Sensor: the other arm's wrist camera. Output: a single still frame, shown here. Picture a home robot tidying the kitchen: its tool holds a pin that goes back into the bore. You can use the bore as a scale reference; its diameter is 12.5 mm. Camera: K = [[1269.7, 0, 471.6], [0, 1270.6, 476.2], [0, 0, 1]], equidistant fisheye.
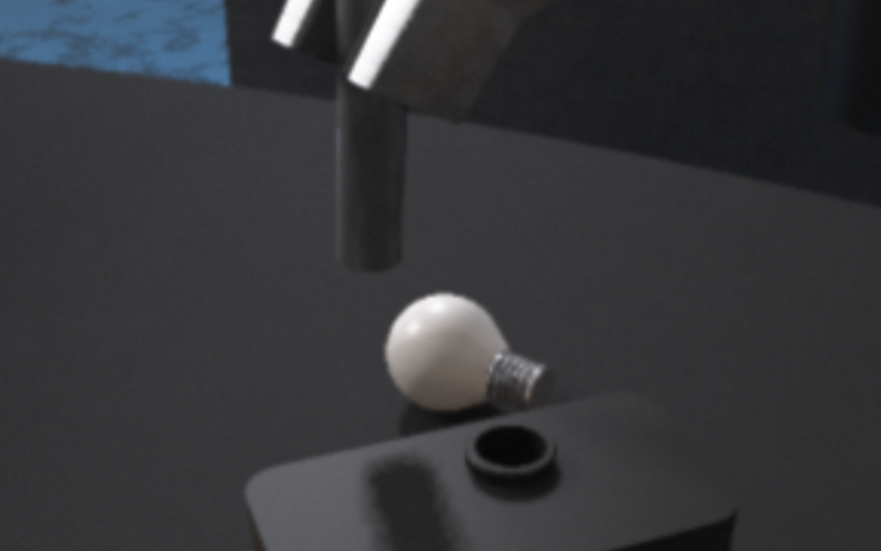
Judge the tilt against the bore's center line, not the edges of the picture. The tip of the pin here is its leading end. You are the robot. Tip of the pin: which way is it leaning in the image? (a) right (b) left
b
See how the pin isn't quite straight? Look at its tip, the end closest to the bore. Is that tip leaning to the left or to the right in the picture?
Left
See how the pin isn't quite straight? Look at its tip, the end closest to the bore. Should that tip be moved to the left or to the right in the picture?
Right
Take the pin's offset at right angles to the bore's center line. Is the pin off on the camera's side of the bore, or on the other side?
the other side
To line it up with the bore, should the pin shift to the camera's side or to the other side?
the camera's side
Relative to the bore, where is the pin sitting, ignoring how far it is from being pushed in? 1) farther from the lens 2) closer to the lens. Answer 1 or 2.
1
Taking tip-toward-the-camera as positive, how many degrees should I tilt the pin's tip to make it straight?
4 degrees
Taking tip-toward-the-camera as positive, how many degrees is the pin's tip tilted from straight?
-4 degrees
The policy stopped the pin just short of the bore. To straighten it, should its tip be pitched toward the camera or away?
Its tip should be pitched toward the camera.
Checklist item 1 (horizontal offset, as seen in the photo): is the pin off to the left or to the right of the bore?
Left
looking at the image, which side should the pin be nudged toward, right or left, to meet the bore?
right
